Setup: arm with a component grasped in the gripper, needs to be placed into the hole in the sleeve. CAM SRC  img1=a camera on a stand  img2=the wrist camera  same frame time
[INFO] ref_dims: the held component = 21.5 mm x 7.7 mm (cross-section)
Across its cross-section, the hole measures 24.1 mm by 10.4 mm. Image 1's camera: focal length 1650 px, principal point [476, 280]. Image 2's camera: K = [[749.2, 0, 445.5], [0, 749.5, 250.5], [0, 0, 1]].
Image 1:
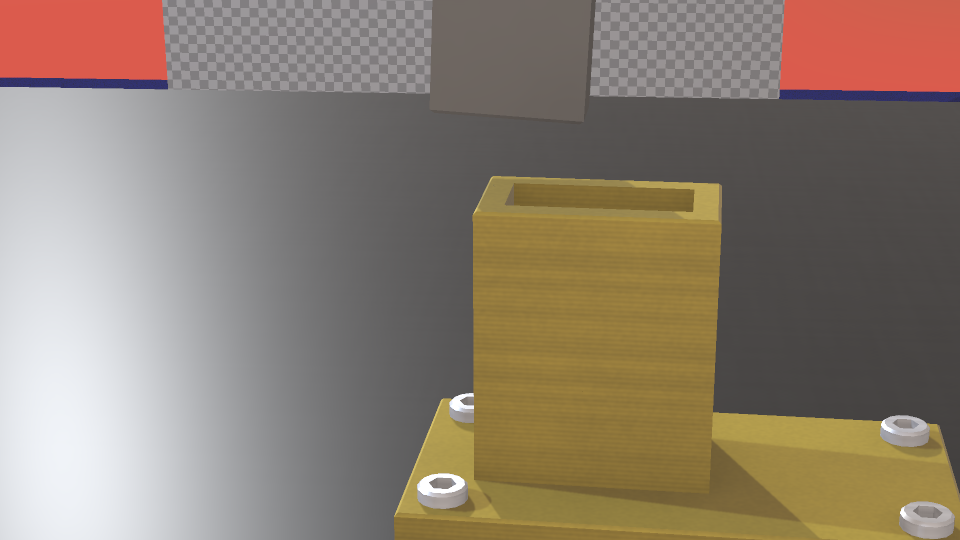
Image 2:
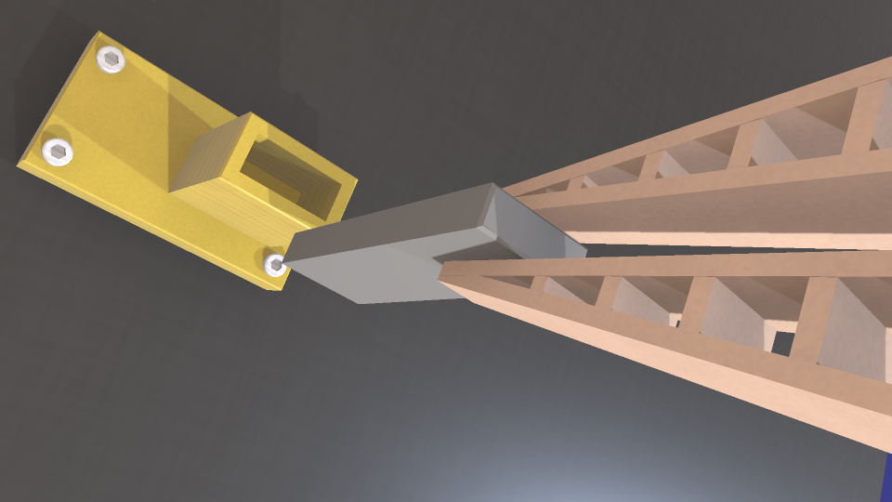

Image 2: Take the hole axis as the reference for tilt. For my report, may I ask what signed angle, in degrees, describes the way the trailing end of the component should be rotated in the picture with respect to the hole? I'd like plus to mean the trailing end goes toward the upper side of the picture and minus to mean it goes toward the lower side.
-3°

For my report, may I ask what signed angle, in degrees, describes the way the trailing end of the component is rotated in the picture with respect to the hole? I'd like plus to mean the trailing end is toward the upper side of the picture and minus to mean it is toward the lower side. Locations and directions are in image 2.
+3°

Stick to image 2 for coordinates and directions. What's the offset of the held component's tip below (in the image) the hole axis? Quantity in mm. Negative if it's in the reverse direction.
22

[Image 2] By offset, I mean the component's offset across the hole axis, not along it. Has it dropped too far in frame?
Yes

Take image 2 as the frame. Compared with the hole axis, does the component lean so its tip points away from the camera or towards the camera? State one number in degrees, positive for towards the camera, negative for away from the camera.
-1

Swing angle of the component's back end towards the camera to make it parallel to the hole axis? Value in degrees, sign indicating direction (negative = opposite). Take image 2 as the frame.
-1

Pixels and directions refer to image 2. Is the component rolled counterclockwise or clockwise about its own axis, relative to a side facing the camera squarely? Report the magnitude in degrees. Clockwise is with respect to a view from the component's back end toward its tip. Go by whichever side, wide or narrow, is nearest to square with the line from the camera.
Clockwise, 34°

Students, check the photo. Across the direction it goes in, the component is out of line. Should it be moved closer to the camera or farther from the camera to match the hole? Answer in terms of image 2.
Closer

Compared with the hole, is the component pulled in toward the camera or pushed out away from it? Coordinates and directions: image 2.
Pushed out

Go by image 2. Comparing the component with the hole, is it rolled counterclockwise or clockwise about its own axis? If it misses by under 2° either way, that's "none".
none
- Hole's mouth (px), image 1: [600, 197]
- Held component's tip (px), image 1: [509, 112]
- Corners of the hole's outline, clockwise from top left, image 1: [513, 183], [694, 189], [693, 212], [504, 205]
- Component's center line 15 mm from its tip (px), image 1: [514, 6]
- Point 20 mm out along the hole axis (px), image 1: [604, 45]
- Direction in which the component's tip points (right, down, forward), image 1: [-0.04, 0.93, 0.37]
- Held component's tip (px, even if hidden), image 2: [326, 269]
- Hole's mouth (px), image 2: [292, 178]
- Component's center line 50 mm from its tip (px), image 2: [450, 251]
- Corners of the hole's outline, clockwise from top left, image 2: [258, 132], [342, 184], [325, 221], [239, 171]
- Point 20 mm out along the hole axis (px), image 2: [333, 168]
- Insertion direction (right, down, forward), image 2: [-0.60, 0.03, 0.80]
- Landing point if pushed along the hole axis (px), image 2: [313, 269]
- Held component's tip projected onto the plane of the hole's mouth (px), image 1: [509, 159]
